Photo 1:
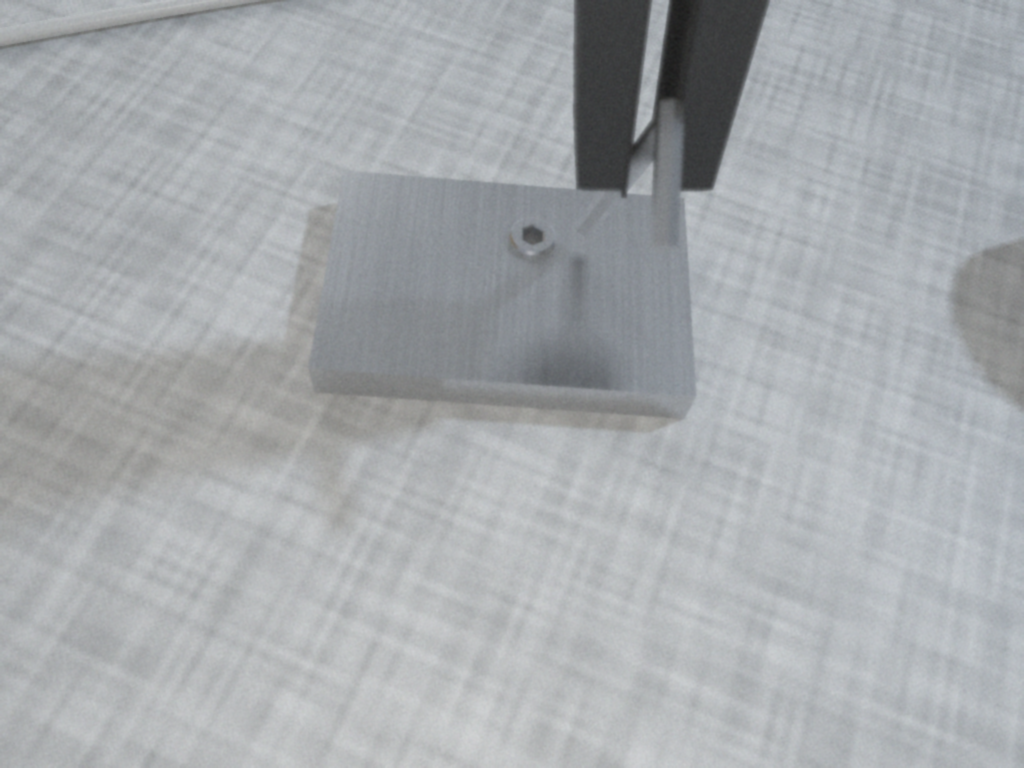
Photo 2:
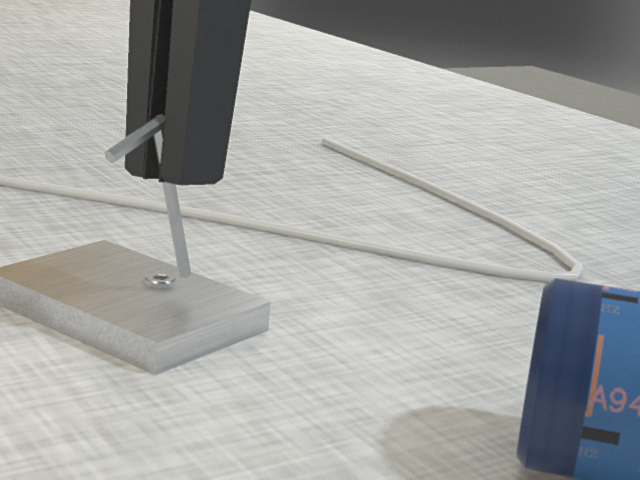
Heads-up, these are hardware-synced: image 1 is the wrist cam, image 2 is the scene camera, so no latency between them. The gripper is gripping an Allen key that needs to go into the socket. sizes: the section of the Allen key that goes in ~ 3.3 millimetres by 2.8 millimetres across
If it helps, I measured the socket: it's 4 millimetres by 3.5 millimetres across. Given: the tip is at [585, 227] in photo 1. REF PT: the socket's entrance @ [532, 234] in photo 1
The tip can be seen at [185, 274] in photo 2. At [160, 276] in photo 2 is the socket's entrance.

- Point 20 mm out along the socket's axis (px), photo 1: [544, 151]
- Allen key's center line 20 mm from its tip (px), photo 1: [616, 187]
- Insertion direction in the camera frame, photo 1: [-0.07, 0.47, 0.88]
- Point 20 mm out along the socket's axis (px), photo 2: [164, 201]
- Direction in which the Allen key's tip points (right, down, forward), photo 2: [0.07, 0.78, 0.62]
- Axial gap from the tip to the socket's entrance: 0.3 cm
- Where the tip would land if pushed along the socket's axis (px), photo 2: [184, 286]
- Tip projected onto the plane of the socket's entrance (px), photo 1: [582, 238]

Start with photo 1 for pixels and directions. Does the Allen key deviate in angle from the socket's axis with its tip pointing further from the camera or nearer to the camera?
Further

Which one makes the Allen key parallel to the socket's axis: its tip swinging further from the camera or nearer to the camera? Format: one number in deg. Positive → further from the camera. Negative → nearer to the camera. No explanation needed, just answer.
-21

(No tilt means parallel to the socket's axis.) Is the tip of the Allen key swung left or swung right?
It's swung left.
